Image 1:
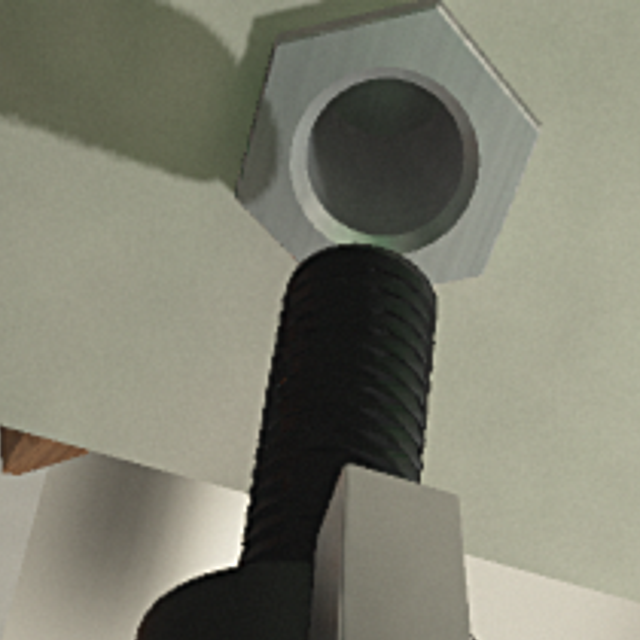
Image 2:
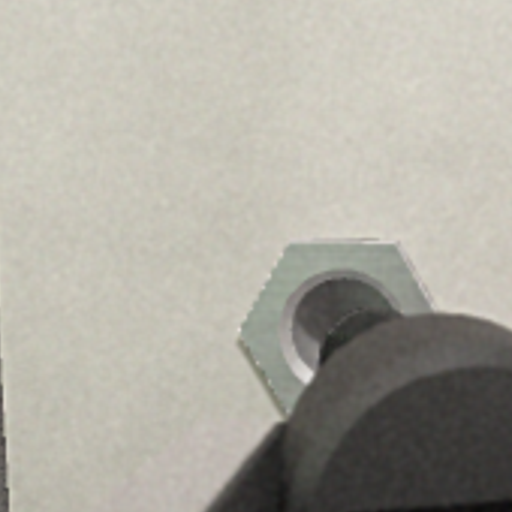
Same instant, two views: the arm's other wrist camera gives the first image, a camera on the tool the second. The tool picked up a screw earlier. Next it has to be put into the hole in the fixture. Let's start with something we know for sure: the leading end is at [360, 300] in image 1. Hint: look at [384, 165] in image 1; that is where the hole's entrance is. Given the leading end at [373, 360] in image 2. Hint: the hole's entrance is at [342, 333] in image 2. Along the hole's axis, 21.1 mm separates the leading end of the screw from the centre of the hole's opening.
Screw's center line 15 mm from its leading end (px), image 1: [349, 387]
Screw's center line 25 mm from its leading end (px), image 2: [395, 397]
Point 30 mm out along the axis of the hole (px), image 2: [309, 373]
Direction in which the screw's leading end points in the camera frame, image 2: [-0.23, -0.12, 0.97]
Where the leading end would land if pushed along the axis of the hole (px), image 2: [390, 333]
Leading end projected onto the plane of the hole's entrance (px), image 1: [364, 230]
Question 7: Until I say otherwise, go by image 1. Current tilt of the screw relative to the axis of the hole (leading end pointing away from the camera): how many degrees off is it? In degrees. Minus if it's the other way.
-16
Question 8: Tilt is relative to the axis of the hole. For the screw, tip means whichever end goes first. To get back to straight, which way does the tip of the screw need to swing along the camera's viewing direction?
Away from the camera
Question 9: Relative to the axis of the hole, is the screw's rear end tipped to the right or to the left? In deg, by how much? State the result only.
4 degrees left
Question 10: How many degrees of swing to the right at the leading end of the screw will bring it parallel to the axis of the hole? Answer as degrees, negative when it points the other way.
-4
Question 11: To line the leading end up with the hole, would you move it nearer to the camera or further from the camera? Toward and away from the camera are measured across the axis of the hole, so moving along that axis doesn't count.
Nearer
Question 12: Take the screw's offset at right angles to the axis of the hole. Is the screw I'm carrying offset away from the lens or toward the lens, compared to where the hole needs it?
It's offset away from the lens.
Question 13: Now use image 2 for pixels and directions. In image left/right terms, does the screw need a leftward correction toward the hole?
Yes
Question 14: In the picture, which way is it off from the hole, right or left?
right
